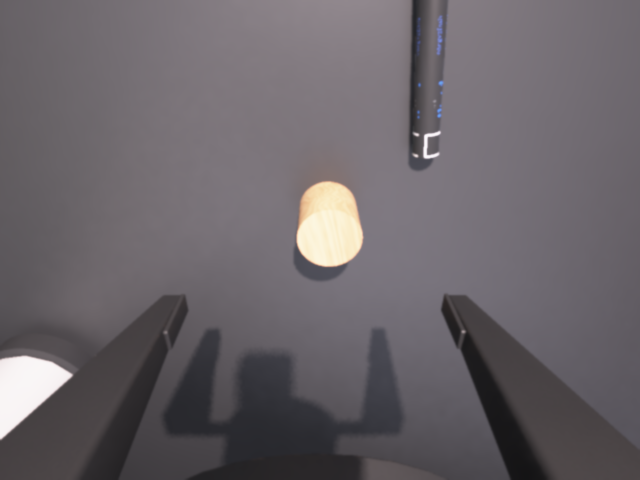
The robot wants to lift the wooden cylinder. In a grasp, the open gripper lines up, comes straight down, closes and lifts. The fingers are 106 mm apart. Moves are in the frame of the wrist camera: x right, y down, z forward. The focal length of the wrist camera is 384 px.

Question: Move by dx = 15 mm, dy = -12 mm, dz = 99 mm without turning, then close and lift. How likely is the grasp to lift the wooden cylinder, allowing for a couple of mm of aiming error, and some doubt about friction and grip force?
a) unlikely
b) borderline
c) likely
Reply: a

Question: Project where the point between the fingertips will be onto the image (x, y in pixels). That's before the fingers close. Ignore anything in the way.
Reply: (339, 261)

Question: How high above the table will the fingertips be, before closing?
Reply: 29 mm

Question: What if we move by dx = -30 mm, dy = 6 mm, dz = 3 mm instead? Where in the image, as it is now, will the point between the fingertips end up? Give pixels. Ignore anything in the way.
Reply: (245, 314)

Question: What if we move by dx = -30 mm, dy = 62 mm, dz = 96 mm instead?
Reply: (271, 372)
